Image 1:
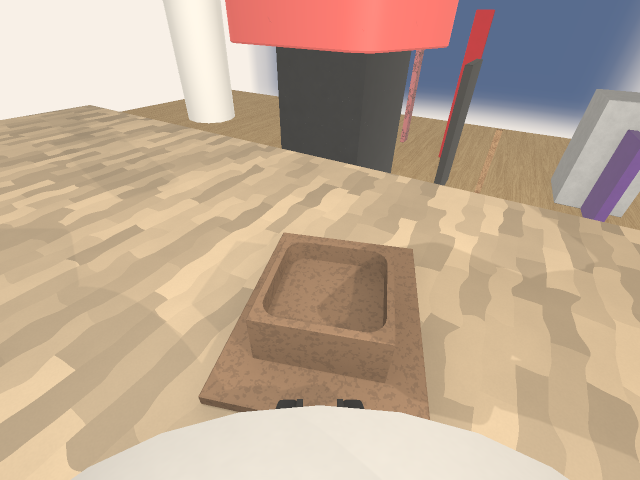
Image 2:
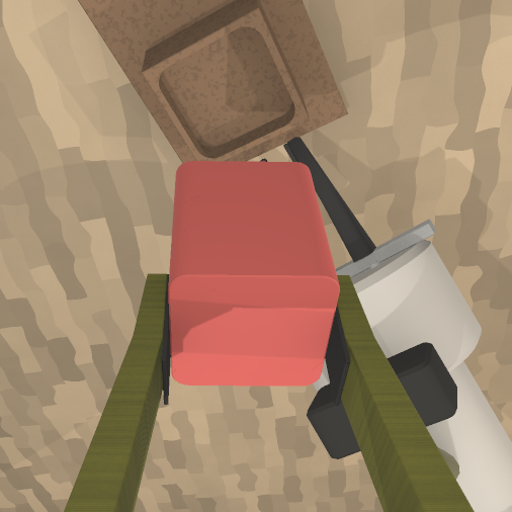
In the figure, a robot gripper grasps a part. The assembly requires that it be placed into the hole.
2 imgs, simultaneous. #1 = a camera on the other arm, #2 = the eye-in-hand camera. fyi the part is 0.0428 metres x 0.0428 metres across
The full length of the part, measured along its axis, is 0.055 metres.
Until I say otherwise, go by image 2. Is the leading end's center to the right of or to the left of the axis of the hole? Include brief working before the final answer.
Leading end at (240, 216), hole at (228, 97)
Gap along the axis ≈ 85.8 mm
Pushed straight in, it lands at (231, 103)
Its miss has a component of 2.8 px to the right
Scale that way ≈ 2.27 px/mm
Offset = 2.8 / 2.27 = 1.2 mm
So: Right

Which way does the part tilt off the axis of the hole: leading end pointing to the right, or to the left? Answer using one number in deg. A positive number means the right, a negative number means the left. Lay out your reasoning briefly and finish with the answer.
Leading end at (240, 216)
50 mm back along its center line: (249, 324)
If it were straight, that would be at (249, 324)
The difference has a component of 0.0 px to the left
At about 3.68 px/mm, that's 0.0 / 3.68 = 0.0 mm
Its back end leans asin(0.0 / 50) = 0° that way
So: 0

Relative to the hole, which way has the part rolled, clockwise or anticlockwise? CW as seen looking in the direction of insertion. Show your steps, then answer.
Across its leading end, its midline runs from (176, 216) to (304, 217)
Matched to the hole, that would run from (185, 240) to (299, 191)
So it's rolled about 29° clockwise
So: Clockwise

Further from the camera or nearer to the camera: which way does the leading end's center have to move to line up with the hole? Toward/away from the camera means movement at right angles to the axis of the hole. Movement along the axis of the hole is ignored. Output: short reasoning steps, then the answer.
Image 2: leading end at (240, 216), hole at (228, 97)
Image 1: leading end at (341, 44), hole at (330, 279)
Let g be the gap along the axis, d the offset away from image 2's camera, and s the offset to the right in image 2
s ≈ 1.2 mm
In image 2 it looks 38.5 mm out along the axis: 0.42 g + 0.91 d = 38.5
In image 1 it looks 60.3 mm out along the axis: 0.73 g - 0.6 d - 0.34 s = 60.3
Solving: g = 85.5 mm, d = 2.8 mm
So: Nearer
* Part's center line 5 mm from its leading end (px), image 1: (343, 20)
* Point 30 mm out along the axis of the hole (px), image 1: (333, 221)
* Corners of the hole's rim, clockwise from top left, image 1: (290, 240), (387, 253), (386, 335), (256, 313)
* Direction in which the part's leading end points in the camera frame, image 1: [-0.02, 0.81, 0.58]
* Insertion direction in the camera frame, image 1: [-0.02, 0.81, 0.58]
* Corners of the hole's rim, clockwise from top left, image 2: (151, 75), (254, 19), (300, 118), (205, 163)
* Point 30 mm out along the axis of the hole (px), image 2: (230, 129)
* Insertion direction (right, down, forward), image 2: [0.00, -0.67, 0.75]
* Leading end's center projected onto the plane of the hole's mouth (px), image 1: (328, 285)
